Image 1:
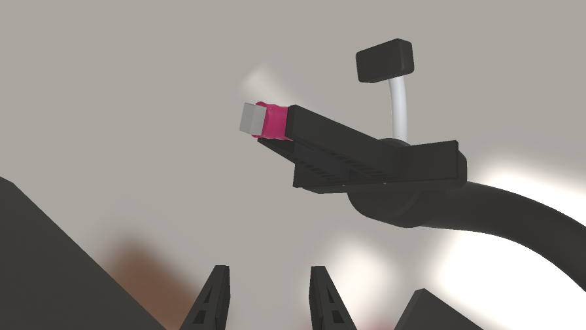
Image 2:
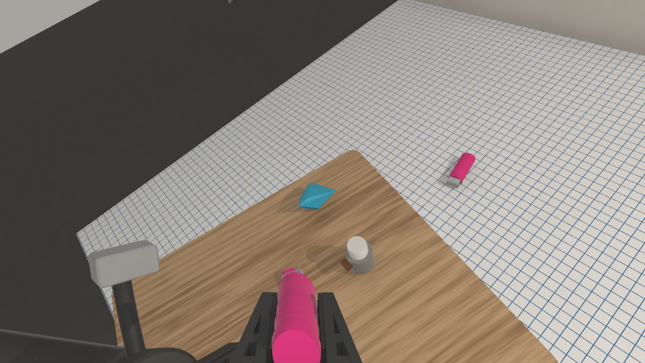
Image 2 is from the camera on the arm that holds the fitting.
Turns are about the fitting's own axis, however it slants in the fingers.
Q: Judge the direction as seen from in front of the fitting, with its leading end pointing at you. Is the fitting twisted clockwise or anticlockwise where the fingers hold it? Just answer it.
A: clockwise
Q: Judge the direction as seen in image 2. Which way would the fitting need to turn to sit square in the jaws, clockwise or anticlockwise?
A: clockwise
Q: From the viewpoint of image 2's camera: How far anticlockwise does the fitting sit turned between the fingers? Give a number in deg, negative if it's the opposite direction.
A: +22
